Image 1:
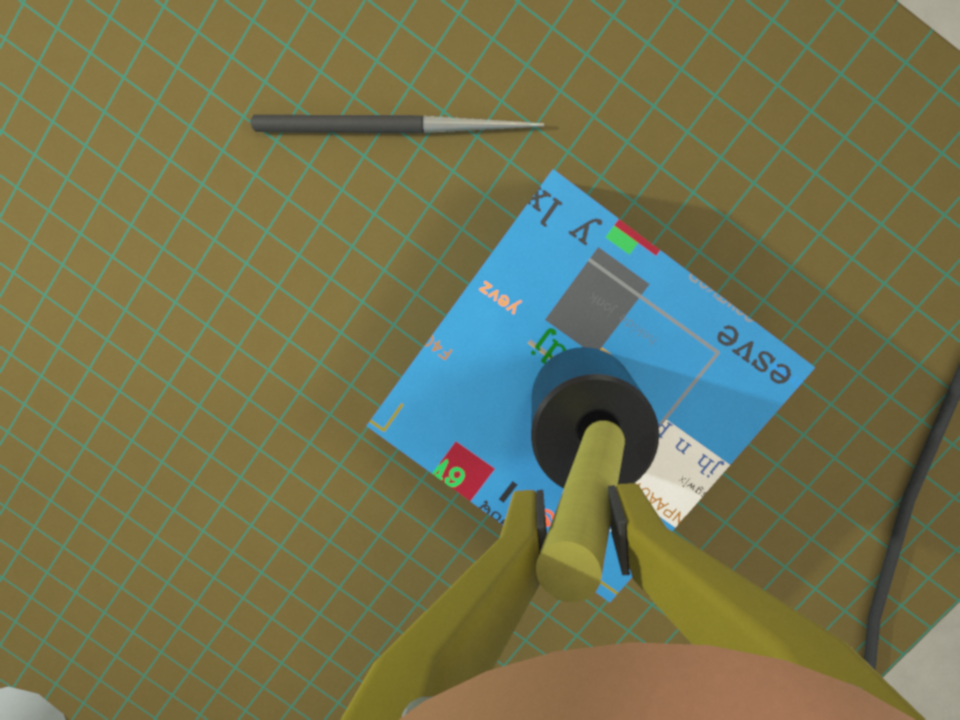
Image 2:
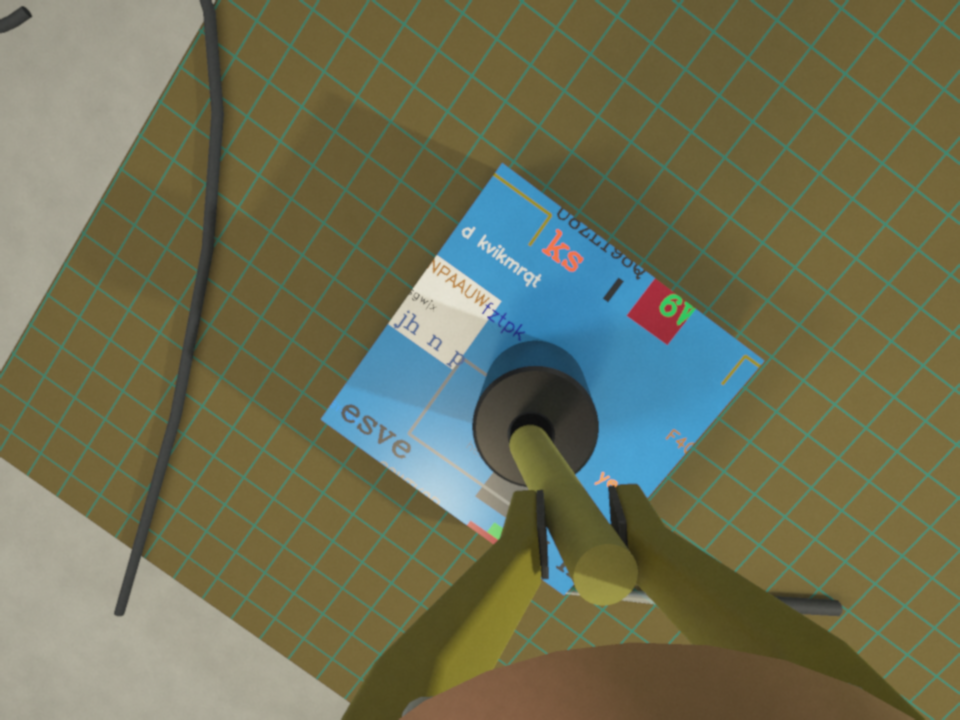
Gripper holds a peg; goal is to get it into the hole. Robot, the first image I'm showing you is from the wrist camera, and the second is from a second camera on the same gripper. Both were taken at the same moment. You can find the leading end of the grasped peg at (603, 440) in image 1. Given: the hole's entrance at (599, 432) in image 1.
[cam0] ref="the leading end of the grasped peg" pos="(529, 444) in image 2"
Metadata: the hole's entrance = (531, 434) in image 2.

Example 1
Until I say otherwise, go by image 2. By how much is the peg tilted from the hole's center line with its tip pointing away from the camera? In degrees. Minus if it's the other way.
1

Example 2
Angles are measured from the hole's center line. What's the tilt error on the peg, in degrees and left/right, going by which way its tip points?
10° left
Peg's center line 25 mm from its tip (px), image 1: (596, 468)
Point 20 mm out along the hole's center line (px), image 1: (605, 451)
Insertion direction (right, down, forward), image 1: [0.08, -0.18, 0.98]
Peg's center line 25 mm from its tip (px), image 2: (545, 471)
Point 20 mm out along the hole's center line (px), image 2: (530, 454)
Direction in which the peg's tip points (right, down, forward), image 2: [-0.10, -0.17, 0.98]
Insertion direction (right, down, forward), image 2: [0.08, -0.18, 0.98]
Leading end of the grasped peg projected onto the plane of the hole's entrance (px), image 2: (529, 435)
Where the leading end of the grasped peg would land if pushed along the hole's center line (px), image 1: (600, 431)

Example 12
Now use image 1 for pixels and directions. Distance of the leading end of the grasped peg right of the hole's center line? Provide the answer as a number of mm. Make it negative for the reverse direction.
1
